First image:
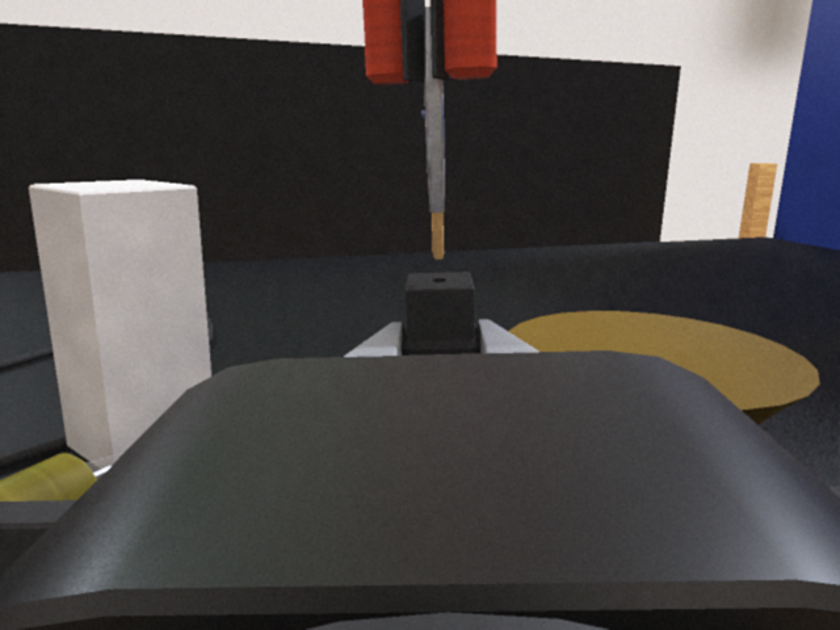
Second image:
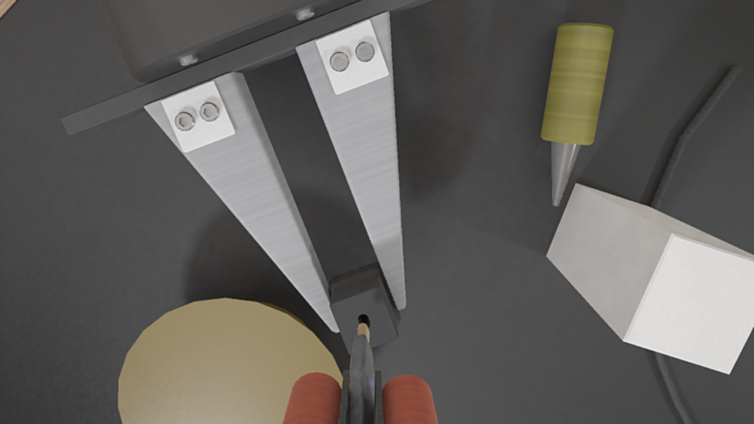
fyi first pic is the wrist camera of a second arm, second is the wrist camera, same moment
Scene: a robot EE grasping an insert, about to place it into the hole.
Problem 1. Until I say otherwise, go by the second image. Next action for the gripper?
It's lined up and straight, so push it straight in.

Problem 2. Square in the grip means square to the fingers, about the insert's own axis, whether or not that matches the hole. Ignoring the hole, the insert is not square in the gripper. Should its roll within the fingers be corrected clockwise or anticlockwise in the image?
Clockwise

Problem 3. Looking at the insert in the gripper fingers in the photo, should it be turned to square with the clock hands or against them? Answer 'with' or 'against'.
with
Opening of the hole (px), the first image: (439, 280)
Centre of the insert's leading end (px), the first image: (438, 258)
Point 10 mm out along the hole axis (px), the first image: (438, 241)
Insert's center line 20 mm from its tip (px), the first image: (436, 176)
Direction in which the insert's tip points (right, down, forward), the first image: [0.04, 0.96, 0.28]
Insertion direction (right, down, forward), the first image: [0.03, 0.96, 0.28]
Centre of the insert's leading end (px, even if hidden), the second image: (363, 328)
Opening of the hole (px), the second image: (364, 321)
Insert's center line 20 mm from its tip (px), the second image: (362, 358)
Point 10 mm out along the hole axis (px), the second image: (363, 334)
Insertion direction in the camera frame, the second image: [-0.01, -0.19, 0.98]
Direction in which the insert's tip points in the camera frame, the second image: [-0.01, -0.19, 0.98]
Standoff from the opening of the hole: 6 mm
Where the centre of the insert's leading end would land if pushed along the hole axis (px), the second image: (363, 320)
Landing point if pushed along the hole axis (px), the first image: (439, 280)
